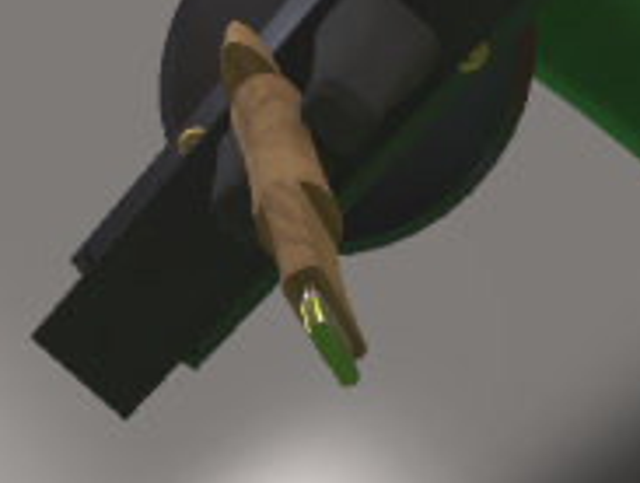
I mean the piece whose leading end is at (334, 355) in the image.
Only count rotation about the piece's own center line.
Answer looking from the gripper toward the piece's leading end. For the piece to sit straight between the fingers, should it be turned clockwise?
Yes
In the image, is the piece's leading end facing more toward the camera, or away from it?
Toward
